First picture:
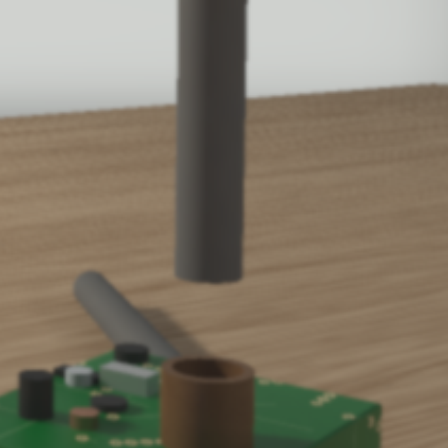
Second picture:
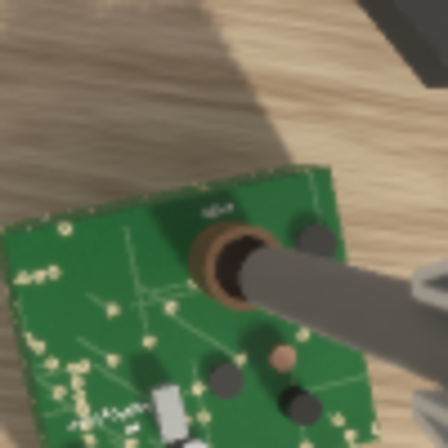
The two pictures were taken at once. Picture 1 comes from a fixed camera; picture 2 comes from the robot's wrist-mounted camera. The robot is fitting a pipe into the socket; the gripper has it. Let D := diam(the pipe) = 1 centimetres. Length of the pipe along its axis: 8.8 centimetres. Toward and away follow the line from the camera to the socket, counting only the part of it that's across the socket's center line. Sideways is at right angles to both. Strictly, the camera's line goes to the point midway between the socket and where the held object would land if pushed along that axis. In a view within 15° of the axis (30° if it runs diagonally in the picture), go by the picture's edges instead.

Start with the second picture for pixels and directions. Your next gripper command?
It's lined up and straight, so slide it straight in.
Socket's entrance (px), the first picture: (207, 368)
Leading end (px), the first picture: (208, 276)
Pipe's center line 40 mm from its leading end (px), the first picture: (212, 13)
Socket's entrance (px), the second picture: (246, 268)
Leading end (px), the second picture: (271, 278)
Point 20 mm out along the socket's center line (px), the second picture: (282, 280)
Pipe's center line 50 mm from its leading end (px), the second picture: (392, 319)
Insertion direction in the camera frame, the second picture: [-0.31, 0.00, 0.95]
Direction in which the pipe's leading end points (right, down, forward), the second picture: [-0.31, 0.00, 0.95]
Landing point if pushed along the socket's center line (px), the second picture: (246, 269)
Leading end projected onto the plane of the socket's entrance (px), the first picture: (206, 368)
